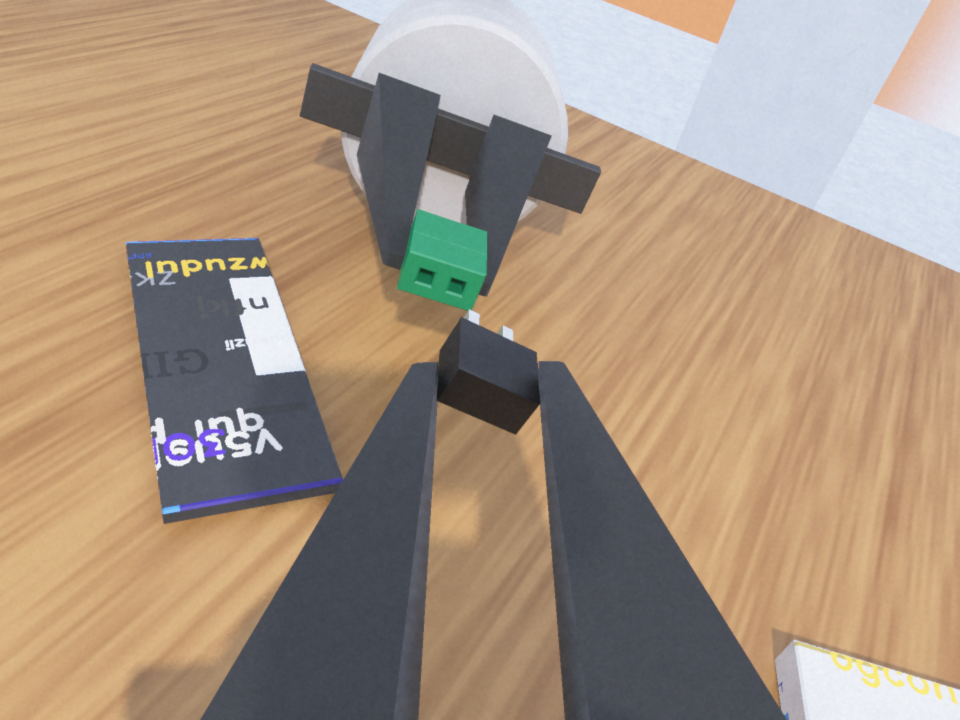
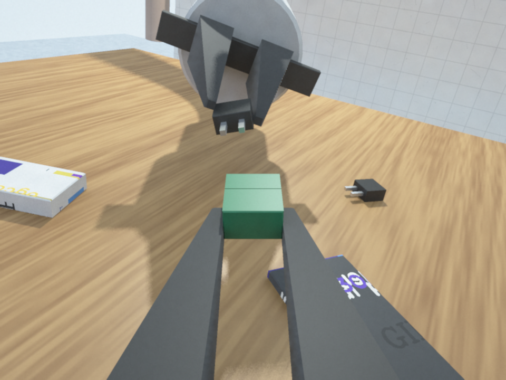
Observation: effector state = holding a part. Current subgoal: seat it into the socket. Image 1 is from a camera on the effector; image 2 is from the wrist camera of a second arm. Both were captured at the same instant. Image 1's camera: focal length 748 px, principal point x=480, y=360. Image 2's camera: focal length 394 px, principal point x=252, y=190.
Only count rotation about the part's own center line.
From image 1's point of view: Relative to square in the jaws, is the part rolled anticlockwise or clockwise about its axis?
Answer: clockwise
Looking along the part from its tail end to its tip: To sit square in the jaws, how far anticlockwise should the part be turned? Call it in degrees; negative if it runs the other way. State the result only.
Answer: 29.9
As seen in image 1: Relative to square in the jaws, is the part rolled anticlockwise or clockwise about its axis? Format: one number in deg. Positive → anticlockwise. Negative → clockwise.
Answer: -29.9
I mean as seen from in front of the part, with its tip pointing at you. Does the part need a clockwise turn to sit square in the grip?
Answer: yes
